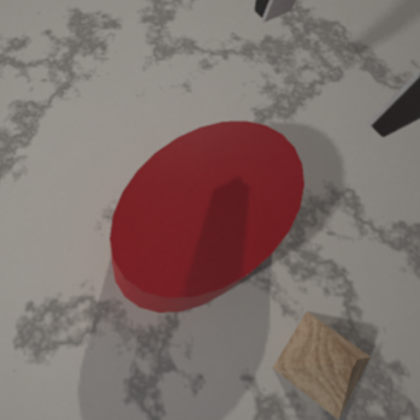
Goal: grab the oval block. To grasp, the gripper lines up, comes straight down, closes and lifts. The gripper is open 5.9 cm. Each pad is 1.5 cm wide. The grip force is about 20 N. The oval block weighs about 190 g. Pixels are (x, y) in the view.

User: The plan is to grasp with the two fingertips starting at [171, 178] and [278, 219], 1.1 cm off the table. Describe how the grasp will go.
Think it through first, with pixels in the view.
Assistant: Way in: a finger hits the oval block at [300, 208].
Answer: A finger hits the oval block on the way in.
